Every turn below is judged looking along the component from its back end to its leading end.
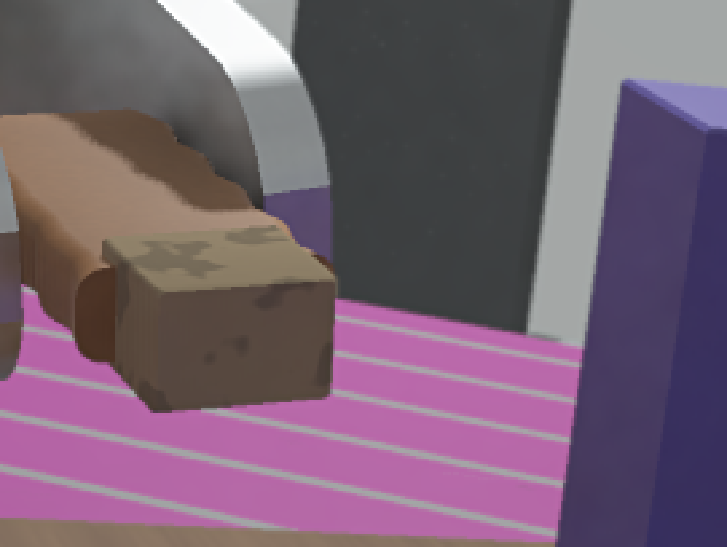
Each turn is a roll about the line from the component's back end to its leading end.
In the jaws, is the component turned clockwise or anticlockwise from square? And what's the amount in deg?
4° anticlockwise
